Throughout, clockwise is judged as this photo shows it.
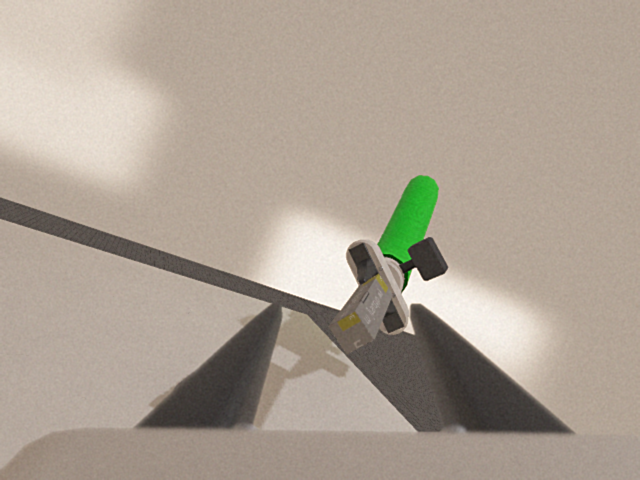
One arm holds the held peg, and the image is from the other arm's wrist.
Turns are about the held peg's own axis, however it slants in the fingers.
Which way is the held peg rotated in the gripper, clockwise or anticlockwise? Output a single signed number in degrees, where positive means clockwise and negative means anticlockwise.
-7
